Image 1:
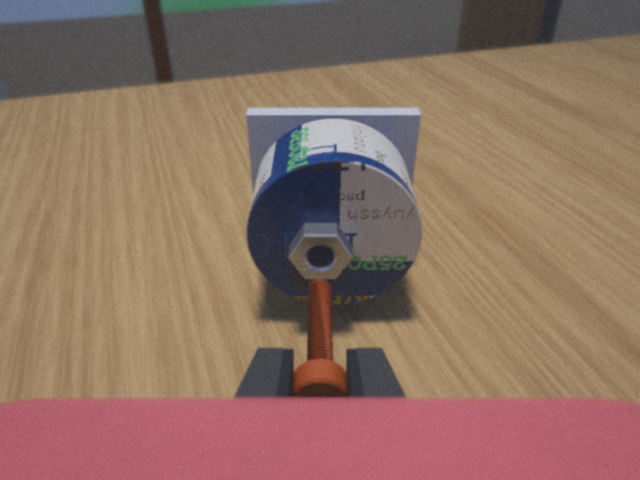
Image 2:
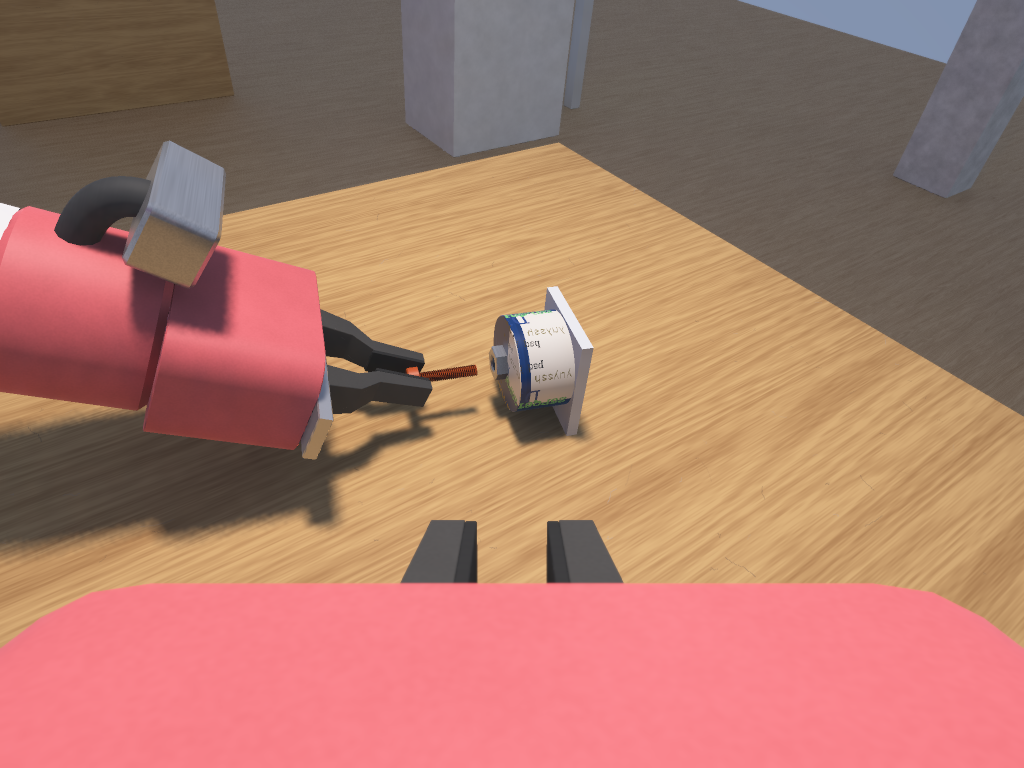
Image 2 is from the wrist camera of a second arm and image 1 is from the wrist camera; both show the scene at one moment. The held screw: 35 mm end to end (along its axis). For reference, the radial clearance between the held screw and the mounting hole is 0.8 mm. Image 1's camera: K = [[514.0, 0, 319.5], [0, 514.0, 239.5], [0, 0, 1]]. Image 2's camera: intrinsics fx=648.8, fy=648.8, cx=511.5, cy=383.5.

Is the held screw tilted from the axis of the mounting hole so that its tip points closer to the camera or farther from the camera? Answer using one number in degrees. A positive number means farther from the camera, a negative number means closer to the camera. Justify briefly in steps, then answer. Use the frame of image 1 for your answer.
Tip at (319, 287)
30 mm back along its center line: (319, 380)
If it were straight, that would be at (319, 379)
The difference has a component of 0.6 px farther from the camera
At about 3.11 px/mm, that's 0.6 / 3.11 = 0.2 mm
Its rear end leans asin(0.2 / 30) = 0° that way
So: 0
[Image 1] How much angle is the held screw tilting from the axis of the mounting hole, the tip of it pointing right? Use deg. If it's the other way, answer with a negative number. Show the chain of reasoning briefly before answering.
Tip at (319, 287)
30 mm back along its center line: (319, 380)
If it were straight, that would be at (319, 379)
The difference has a component of 0.2 px right
At about 4.71 px/mm, that's 0.2 / 4.71 = 0.0 mm
Its rear end leans asin(0.0 / 30) = 0° that way
So: 0
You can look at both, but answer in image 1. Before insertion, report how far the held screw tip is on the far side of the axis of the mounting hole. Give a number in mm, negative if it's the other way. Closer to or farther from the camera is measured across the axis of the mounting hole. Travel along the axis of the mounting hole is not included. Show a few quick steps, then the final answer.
Image 1: tip at (319, 287), mounting hole at (320, 258)
Image 2: tip at (476, 370), mounting hole at (492, 363)
Let g be the gap along the axis, d the offset away from image 1's camera, and s the offset to the right in image 1
s ≈ -0.2 mm
In image 1 it looks 7.5 mm out along the axis: 0.6 g + 0.8 d = 7.5
In image 2 it looks 8.8 mm out along the axis: 0.97 g + 0.15 d - 0.17 s = 8.8
Solving: g = 8.6 mm, d = 2.9 mm
So: 2.9
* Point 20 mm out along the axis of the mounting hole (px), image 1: (320, 309)
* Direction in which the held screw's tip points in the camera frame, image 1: [0.00, -0.58, 0.81]
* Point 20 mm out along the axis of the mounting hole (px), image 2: (453, 368)
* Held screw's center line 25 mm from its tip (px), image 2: (426, 376)
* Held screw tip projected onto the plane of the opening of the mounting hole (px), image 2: (492, 367)
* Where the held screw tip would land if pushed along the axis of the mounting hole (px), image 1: (319, 267)
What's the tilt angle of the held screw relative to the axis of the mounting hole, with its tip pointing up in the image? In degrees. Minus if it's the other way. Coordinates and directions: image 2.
0
